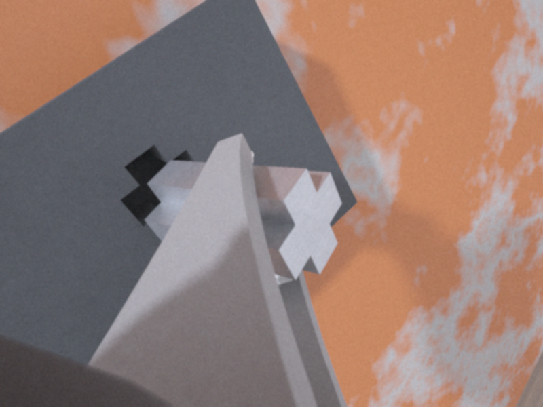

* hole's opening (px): [165, 187]
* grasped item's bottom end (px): [181, 202]
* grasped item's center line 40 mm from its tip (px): [287, 220]
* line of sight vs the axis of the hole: 18°
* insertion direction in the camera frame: [-0.50, -0.20, 0.84]
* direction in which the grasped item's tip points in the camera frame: [-0.78, -0.10, 0.62]
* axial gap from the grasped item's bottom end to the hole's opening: 9 mm
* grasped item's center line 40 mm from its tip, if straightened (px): [237, 239]
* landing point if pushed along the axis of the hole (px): [172, 197]
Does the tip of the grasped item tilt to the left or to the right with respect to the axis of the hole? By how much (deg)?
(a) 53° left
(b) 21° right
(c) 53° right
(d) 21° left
d
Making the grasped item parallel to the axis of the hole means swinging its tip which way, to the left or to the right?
right
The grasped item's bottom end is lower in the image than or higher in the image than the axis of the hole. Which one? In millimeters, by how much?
lower, 3 mm
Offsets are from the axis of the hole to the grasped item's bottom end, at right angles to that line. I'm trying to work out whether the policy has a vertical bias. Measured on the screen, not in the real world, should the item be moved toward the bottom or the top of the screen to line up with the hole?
Top
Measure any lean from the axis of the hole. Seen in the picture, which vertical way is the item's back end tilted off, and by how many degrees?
Up, 2°
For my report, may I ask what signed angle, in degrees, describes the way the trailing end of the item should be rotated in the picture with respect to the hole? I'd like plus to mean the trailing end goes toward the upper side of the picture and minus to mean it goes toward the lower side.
-2°
